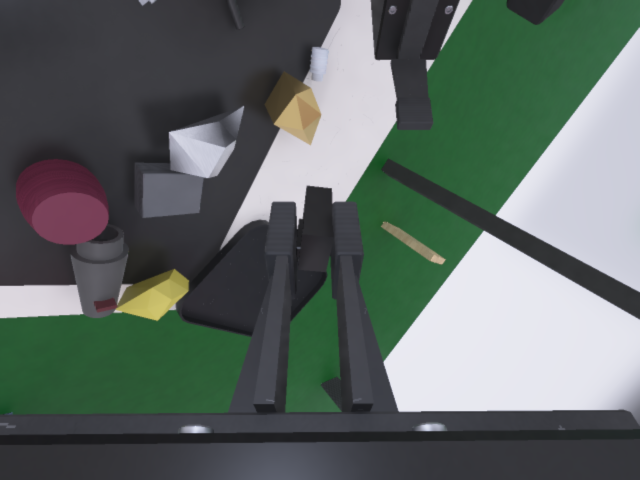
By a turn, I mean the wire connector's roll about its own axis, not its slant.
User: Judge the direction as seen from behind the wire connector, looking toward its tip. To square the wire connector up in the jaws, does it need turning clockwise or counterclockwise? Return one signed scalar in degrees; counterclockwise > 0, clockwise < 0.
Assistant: 6

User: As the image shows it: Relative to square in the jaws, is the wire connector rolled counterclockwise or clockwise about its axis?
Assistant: clockwise

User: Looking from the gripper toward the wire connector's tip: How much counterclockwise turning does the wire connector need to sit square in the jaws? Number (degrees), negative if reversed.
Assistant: 6
